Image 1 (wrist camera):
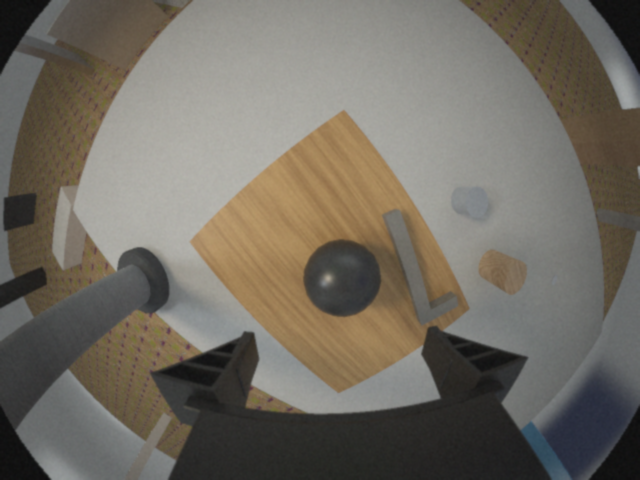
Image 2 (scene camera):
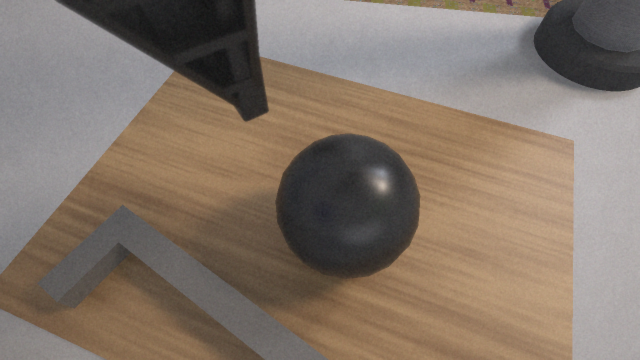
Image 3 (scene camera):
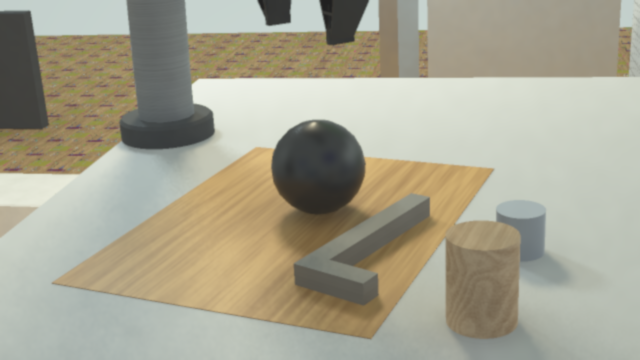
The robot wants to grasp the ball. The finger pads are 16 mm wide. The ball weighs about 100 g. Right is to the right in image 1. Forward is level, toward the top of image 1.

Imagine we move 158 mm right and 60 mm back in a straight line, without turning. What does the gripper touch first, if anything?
Nothing
